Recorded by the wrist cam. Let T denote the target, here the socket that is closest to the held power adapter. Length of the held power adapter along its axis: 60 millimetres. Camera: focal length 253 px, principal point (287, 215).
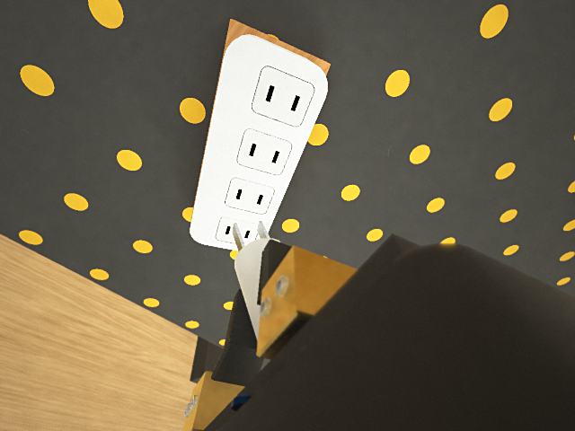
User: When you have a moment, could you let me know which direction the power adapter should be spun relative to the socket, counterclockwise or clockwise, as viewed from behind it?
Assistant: Clockwise
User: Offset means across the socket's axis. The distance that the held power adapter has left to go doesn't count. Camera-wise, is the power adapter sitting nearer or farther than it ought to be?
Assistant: nearer
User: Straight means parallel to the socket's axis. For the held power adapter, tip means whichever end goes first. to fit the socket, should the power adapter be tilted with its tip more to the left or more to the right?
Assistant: right
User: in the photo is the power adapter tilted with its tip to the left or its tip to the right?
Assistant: left
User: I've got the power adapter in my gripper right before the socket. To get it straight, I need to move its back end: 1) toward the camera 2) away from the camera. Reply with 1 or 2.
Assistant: 1
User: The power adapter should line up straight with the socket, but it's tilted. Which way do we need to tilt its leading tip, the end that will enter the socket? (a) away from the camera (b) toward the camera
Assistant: a
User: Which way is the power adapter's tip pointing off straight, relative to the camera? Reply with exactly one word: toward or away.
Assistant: toward
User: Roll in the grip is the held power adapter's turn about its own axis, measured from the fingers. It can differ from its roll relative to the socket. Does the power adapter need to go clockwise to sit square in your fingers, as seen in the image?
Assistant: Yes
